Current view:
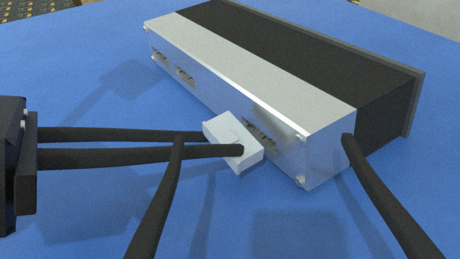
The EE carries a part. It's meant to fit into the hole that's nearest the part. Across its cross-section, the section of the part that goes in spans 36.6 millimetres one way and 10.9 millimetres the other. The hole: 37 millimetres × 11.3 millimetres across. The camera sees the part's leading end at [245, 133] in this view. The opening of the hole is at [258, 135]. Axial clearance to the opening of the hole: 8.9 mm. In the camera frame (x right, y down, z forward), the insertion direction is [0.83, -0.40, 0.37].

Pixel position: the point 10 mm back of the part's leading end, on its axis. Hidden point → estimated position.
[232, 141]
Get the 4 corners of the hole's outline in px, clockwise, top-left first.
[240, 115], [276, 142], [276, 156], [242, 128]
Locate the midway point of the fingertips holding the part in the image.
[228, 142]
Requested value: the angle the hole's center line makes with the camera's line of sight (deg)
64 deg
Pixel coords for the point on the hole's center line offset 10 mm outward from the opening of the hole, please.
[245, 141]
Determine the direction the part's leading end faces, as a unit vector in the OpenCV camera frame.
[0.82, -0.43, 0.37]
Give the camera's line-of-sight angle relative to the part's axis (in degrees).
67 deg
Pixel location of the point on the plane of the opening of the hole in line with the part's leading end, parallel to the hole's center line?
[257, 128]
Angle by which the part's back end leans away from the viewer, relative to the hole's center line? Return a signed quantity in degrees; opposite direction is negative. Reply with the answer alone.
+1
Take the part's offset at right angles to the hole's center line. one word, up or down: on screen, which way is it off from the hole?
up
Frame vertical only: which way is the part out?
Toward the top
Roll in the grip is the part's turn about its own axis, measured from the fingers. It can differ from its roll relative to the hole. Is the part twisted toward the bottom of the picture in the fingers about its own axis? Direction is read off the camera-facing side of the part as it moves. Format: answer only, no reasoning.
Yes
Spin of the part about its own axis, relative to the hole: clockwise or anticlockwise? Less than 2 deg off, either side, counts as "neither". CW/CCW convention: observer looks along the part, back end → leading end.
Clockwise
